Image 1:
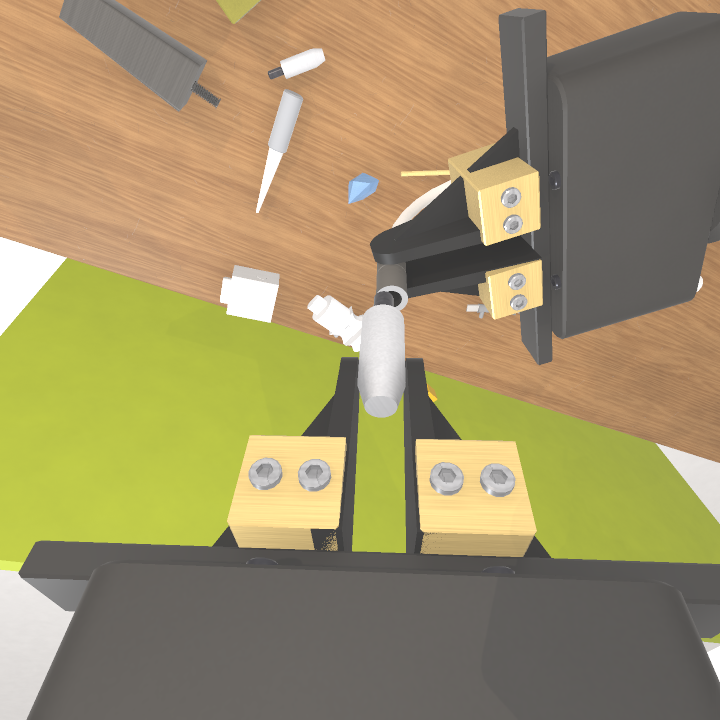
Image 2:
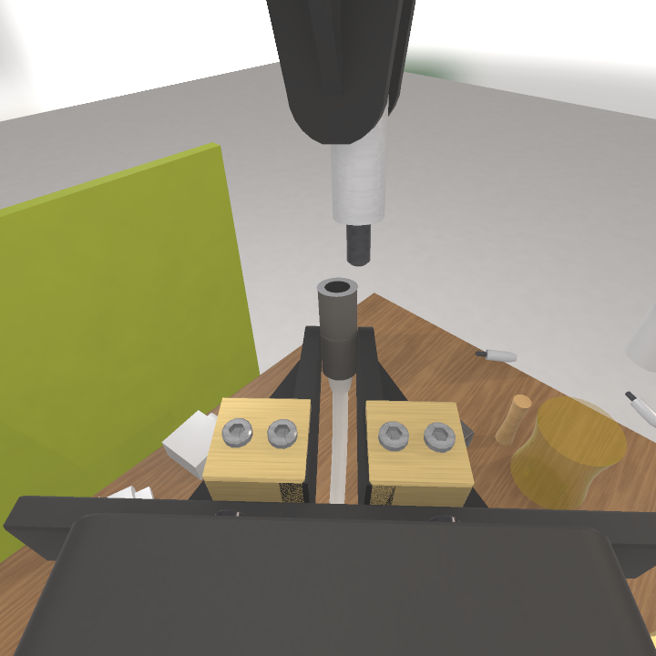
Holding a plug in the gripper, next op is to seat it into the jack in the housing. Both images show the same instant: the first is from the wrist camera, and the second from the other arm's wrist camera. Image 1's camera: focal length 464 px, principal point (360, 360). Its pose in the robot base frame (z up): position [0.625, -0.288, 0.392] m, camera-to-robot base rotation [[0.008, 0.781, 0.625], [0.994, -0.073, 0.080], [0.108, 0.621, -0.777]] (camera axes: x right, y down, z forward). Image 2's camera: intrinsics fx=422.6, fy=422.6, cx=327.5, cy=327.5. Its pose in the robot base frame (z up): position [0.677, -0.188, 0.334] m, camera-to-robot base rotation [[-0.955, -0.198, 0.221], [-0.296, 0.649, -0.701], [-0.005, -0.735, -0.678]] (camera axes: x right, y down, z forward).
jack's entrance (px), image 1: (391, 299)
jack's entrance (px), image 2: (337, 286)
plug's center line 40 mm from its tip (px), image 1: (380, 402)
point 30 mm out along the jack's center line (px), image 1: (392, 369)
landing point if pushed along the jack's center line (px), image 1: (383, 286)
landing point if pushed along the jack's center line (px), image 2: (358, 284)
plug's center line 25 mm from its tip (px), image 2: (358, 148)
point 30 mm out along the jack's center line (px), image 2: (333, 153)
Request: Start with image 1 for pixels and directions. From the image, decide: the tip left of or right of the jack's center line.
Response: left
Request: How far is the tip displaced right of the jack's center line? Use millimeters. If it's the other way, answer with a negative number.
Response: -2.3
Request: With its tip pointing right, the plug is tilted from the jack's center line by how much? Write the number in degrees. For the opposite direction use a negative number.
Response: 0
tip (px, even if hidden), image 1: (383, 297)
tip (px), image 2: (358, 263)
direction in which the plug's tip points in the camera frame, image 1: [0.05, -0.69, 0.72]
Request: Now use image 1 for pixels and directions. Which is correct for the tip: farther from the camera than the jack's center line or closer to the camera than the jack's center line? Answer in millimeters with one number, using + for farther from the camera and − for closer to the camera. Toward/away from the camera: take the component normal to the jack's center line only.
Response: -4.7
